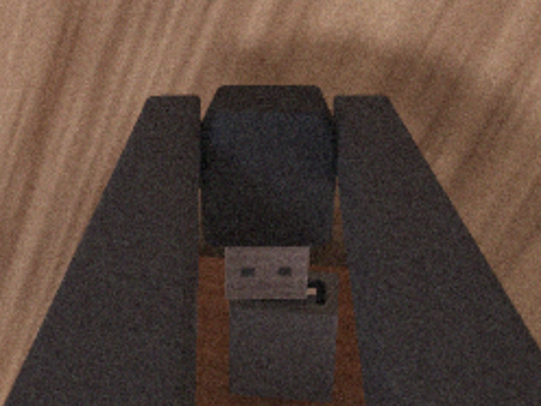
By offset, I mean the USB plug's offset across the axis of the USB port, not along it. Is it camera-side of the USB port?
Yes.
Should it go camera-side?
No.
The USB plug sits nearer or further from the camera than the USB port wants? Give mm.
Nearer, 2.6 mm.
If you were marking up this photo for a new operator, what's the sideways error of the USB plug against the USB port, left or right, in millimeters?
Left, 2.9 mm
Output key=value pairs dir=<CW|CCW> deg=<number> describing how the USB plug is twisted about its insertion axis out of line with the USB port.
dir=CCW deg=6
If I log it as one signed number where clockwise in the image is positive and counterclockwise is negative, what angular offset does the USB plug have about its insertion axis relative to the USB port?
-6°
